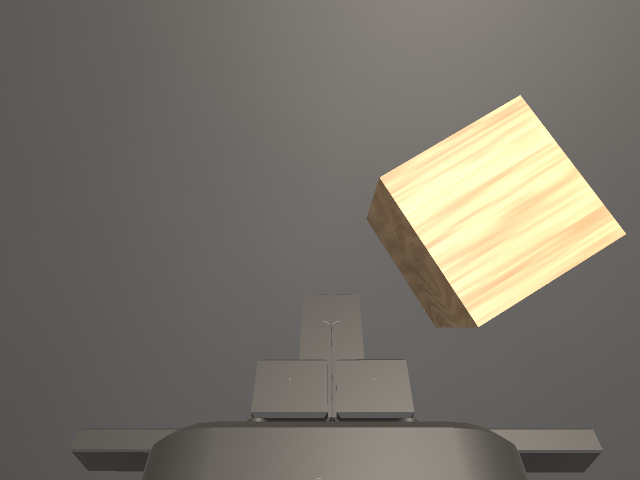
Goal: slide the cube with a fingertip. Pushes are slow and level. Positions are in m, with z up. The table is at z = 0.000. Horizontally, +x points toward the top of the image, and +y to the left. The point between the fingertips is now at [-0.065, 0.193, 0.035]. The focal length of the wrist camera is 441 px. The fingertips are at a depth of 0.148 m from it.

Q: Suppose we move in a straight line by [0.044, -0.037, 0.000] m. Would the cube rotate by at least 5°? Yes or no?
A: Yes

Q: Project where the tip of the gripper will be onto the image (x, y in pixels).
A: [436, 183]

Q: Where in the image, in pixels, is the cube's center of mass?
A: [472, 225]

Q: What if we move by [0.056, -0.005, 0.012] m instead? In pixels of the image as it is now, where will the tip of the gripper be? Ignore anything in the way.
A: [345, 137]

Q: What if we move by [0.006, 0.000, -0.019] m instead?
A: [331, 296]
